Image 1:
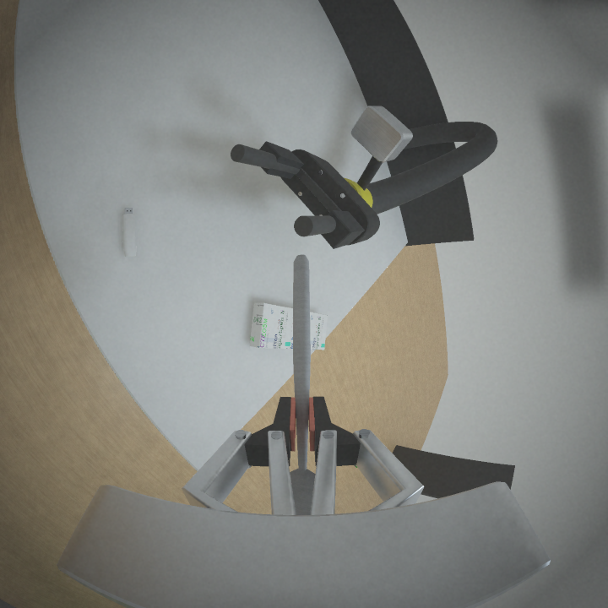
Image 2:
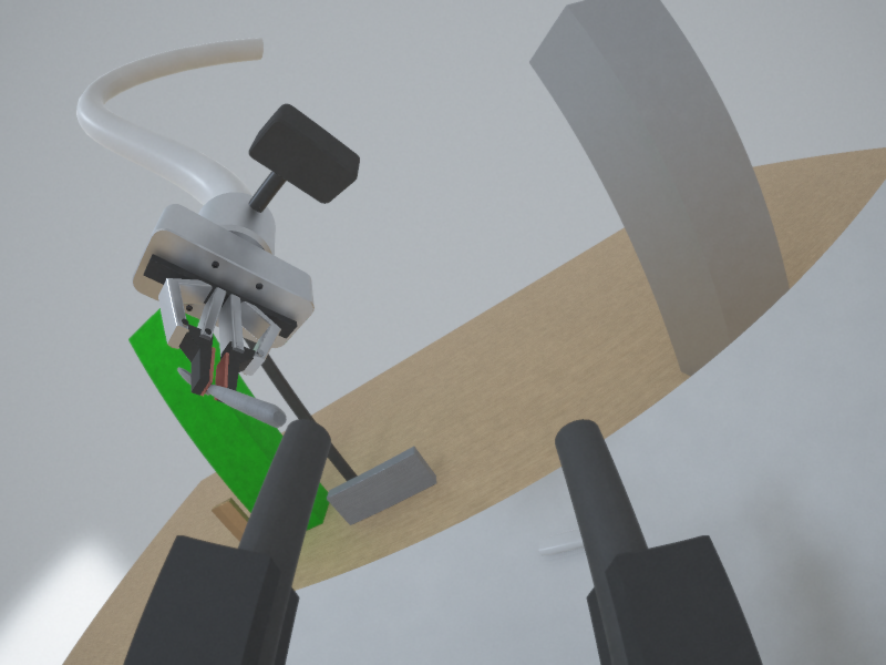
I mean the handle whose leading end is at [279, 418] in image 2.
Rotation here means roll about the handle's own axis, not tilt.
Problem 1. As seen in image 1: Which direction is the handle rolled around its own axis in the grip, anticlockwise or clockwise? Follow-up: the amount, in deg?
21 deg anticlockwise
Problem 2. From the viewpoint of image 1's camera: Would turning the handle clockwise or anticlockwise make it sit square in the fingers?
Clockwise
